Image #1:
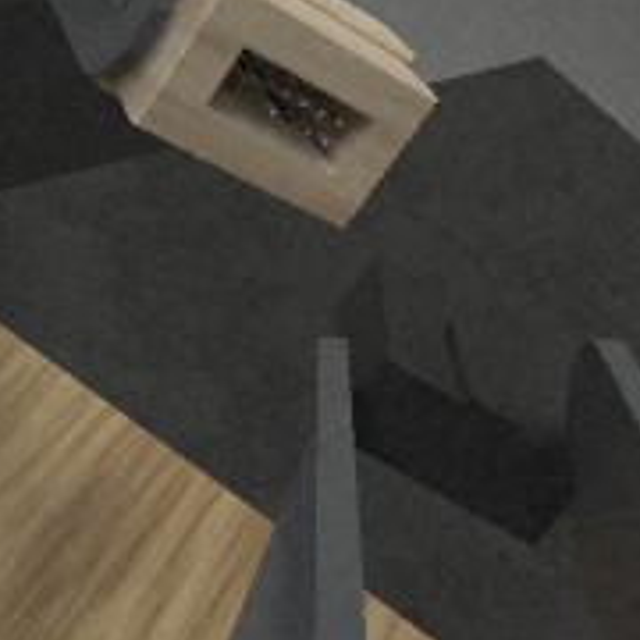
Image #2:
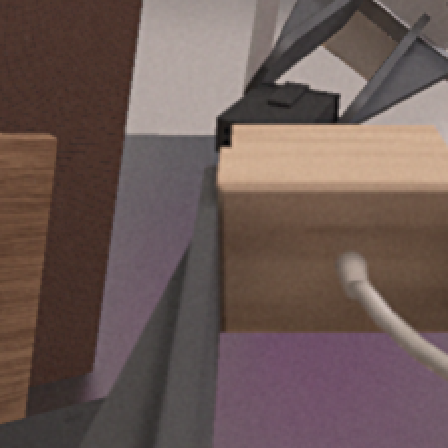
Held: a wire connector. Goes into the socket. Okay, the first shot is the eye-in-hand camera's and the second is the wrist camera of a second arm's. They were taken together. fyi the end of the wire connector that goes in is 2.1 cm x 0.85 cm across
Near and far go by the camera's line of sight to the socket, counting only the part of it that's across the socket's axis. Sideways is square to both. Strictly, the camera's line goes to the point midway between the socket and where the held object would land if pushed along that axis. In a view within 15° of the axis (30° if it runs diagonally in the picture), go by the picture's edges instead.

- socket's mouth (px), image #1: [292, 113]
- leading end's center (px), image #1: [433, 324]
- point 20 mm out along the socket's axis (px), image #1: [343, 186]
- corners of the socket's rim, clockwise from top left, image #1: [244, 45], [374, 120], [335, 174], [204, 105]
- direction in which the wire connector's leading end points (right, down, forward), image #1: [0.01, -0.35, 0.94]
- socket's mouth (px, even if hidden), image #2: [330, 182]
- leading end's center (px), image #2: [257, 143]
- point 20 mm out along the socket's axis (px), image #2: [320, 139]
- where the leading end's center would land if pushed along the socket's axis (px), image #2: [258, 212]
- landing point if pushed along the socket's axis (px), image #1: [340, 190]

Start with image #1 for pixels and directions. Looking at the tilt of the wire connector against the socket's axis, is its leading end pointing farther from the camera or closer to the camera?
farther

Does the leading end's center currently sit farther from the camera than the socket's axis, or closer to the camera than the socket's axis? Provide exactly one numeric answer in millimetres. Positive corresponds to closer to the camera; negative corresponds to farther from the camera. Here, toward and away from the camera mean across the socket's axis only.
-14.2

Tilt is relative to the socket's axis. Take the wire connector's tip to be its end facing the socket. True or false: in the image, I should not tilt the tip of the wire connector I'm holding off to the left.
False

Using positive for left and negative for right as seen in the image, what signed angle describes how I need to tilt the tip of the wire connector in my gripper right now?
9°

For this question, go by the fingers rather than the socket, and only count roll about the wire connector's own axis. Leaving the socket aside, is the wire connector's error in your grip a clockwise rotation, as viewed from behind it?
Yes

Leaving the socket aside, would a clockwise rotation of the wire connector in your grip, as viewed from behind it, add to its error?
Yes

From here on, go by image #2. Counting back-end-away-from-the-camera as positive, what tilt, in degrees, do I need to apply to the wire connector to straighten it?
-4 degrees

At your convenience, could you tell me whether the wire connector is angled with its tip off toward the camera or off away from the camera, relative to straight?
Toward
